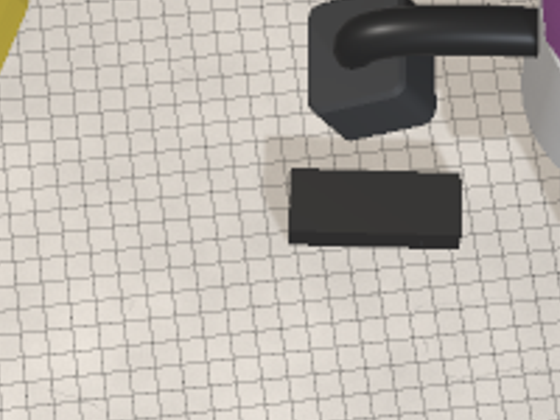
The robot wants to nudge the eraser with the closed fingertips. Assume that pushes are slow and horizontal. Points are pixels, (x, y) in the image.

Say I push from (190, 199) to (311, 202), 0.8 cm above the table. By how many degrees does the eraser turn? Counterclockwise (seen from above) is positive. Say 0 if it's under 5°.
0
